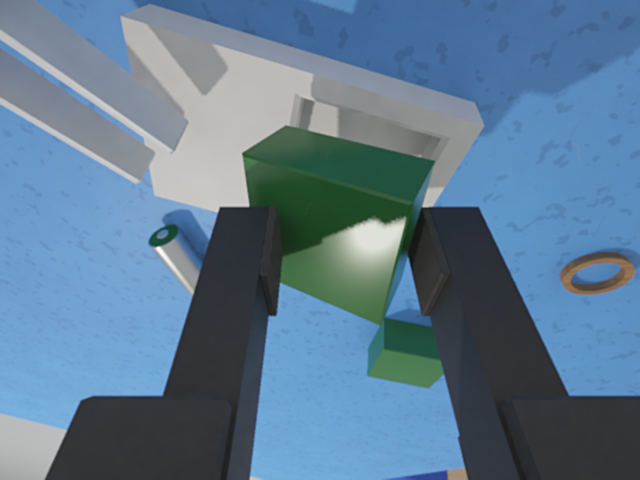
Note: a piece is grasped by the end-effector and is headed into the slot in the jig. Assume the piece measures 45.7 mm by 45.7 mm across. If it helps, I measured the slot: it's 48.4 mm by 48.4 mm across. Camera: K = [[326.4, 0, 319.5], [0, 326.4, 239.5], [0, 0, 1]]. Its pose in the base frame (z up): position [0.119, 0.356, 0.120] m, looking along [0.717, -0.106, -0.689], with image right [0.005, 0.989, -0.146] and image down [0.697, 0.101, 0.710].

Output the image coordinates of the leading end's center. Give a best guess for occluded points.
(348, 206)

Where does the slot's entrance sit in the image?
(350, 179)

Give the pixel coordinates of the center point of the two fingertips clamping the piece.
(346, 230)

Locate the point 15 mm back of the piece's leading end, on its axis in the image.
(328, 231)

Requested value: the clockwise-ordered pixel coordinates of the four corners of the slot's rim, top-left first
(300, 99), (441, 141), (387, 238), (279, 208)

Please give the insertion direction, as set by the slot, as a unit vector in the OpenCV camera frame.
[0.15, -0.71, 0.69]

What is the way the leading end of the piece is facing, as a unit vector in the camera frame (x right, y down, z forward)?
[0.46, -0.57, 0.68]

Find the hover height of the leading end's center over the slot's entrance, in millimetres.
20 mm

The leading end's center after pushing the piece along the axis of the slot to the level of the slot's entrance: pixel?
(353, 173)

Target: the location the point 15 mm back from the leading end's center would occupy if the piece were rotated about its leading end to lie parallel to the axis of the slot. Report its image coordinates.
(344, 238)

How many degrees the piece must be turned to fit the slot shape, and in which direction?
12.8° clockwise

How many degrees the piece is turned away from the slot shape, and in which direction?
12.8° counterclockwise

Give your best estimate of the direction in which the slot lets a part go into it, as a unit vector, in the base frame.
[0.00, 0.00, -1.00]

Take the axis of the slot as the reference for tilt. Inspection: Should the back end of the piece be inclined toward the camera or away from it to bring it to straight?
The back end should be inclined 4.5° away from the camera.

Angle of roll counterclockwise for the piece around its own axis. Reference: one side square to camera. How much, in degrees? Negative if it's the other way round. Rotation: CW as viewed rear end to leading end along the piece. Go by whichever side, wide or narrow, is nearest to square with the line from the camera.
26.2

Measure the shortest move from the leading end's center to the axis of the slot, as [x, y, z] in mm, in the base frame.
[2.9, -0.8, 0.0]

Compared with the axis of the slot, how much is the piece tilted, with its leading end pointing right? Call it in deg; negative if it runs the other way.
19.1

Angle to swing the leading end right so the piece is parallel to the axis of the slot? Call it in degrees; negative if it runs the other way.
-19.1

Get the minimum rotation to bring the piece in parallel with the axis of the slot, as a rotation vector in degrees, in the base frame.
[-19, 5, 0]

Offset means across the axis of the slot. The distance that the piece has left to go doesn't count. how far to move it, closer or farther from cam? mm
farther, 3 mm

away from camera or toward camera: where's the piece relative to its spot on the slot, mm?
toward camera, 3 mm
